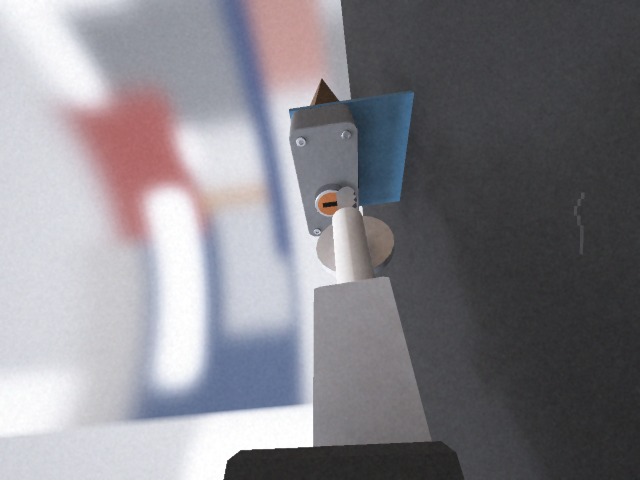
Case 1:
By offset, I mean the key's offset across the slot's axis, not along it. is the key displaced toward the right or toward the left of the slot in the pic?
toward the right

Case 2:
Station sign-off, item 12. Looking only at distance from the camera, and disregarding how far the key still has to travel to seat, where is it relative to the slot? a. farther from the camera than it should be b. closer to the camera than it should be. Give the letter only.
b

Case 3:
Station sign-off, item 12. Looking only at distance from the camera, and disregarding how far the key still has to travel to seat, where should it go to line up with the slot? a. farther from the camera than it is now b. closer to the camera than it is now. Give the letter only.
a

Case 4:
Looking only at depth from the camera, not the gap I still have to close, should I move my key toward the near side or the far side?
Toward the far side.

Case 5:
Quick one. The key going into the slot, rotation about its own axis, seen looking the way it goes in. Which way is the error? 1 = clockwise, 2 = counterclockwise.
2

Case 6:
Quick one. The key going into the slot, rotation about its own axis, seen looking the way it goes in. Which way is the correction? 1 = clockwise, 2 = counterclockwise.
1

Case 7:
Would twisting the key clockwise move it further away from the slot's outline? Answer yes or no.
No
